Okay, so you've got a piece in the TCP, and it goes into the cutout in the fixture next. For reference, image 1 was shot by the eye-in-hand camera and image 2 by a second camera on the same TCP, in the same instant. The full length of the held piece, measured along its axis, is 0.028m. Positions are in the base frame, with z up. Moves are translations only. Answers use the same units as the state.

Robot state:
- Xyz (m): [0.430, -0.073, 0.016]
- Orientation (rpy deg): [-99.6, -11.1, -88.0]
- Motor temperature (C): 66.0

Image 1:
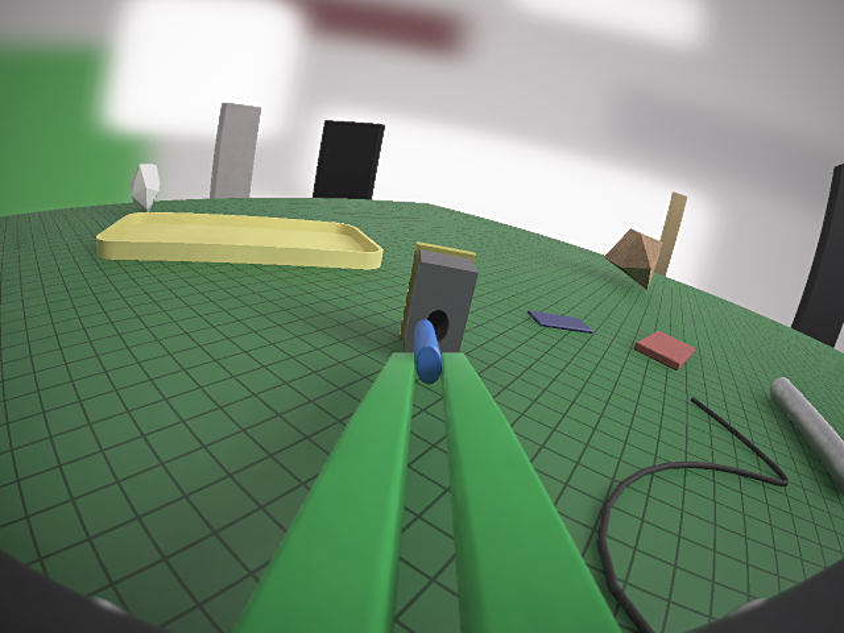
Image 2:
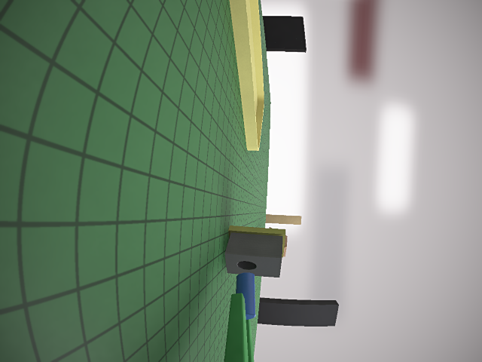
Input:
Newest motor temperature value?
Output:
66.0 C

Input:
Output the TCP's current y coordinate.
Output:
-0.073
